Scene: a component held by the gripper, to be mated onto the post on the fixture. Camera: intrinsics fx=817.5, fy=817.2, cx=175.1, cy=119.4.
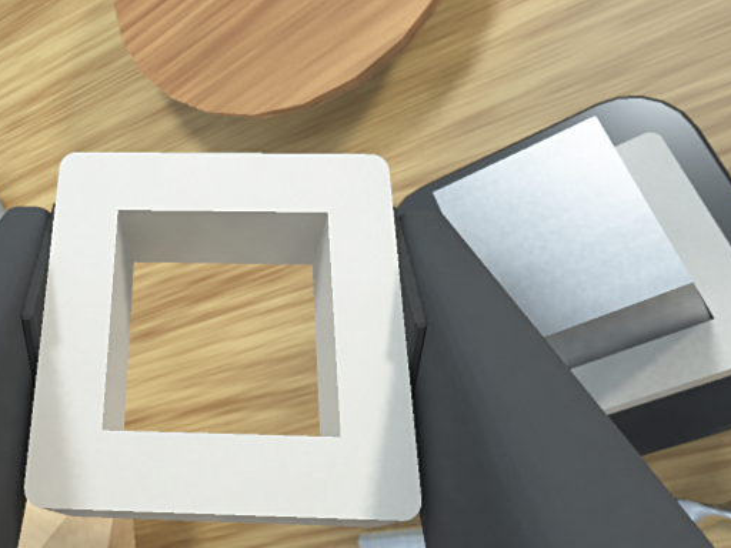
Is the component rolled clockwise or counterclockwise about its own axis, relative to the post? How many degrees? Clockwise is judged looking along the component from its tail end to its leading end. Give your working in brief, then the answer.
Across its leading end, its midline runs from x=72, y=350 to x=374, y=357
Matched to the post, that would run from x=74, y=395 to x=365, y=313
So it's rolled about 17° clockwise
Answer: 17 degrees clockwise

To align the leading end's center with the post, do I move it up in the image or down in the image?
up

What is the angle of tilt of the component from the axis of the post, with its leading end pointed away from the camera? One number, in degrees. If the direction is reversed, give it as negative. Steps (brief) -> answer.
Leading end at x=221, y=354
10 mm back along its center line: x=221, y=334
If it were straight, that would be at x=175, y=348
The difference has a component of 31.9 px towards the camera
At about 7.74 px/mm, that's 31.9 / 7.74 = 4.1 mm
Its tail end leans asin(4.1 / 10) = 24° that way, so its leading end points away from the camera
Answer: +24

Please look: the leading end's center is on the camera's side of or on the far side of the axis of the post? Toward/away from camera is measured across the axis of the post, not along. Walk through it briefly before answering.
Leading end at x=221, y=354, post at x=550, y=232
Gap along the axis ≈ 19.2 mm
Pushed straight on, it lands at x=292, y=362
Its miss has a component of 209.5 px away from the camera
Scale that way ≈ 7.63 px/mm
Offset = 209.5 / 7.63 = 27.5 mm
Answer: far side

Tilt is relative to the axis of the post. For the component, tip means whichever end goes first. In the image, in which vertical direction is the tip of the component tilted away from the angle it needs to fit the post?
Down

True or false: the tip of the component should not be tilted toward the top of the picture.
False
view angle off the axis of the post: 14 degrees
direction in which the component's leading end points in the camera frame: [0.05, 0.47, 0.88]
